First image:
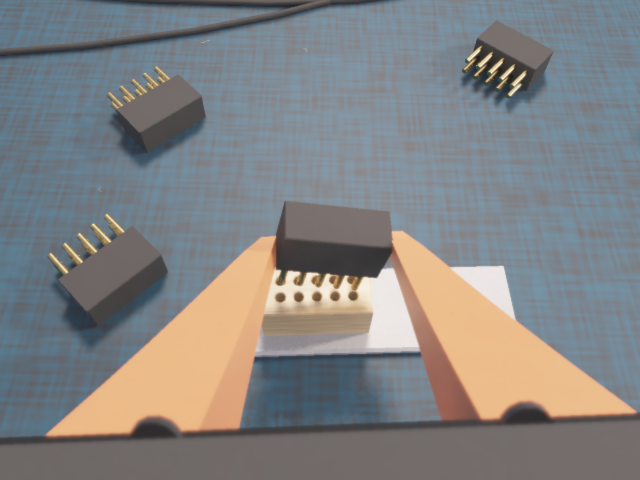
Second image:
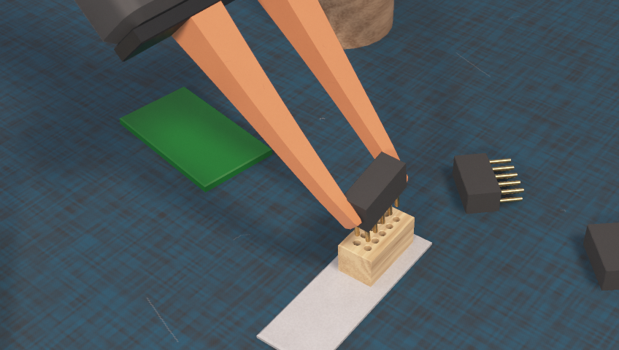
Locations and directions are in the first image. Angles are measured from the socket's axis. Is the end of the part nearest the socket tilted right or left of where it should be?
left
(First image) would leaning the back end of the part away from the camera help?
no
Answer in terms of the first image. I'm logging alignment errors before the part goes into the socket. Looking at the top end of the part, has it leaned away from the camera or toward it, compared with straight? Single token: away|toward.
away
